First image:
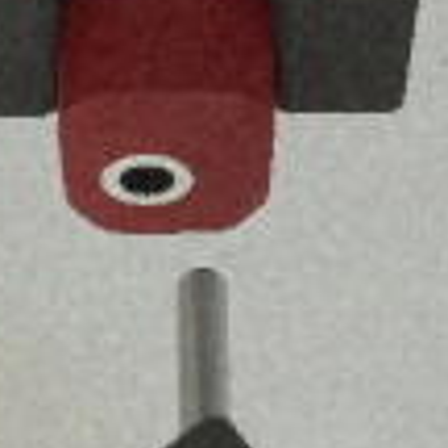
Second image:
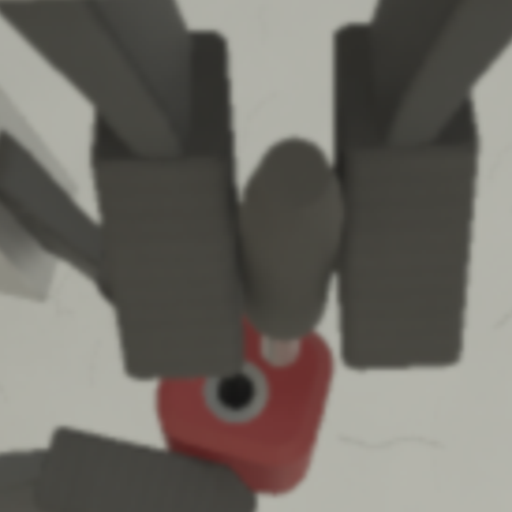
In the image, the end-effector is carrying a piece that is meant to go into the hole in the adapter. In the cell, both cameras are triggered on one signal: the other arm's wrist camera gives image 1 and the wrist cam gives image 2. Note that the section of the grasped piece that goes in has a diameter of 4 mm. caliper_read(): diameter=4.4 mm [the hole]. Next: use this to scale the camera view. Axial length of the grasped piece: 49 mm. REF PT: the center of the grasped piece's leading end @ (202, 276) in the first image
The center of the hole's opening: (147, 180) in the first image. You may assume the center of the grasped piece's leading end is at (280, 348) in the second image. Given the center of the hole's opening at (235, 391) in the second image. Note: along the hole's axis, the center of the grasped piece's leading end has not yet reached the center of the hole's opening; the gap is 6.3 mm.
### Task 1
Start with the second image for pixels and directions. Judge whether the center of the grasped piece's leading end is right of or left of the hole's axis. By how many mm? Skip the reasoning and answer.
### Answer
4.8 mm right
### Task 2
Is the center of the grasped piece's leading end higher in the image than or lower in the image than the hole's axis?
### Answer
Higher
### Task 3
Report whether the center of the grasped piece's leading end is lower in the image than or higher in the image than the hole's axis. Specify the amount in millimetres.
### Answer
3.1 mm higher
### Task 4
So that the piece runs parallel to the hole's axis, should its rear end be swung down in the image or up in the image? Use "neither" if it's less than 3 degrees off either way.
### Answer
neither
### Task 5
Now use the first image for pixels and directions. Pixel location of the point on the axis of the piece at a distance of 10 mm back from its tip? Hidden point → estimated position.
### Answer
(203, 394)
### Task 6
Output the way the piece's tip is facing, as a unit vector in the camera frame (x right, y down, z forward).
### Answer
[0.00, -0.92, 0.39]
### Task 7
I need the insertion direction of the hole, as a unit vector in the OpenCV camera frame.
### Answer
[0.00, -0.92, 0.39]
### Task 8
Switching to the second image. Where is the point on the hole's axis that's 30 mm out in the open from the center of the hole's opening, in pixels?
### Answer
(233, 312)
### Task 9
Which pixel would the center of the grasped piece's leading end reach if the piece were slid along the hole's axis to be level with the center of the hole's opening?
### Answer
(279, 364)
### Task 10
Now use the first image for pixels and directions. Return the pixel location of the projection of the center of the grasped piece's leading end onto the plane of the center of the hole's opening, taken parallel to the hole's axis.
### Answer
(200, 205)
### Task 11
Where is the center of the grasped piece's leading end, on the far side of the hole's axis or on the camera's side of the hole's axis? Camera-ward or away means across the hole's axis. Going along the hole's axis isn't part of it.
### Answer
Far side
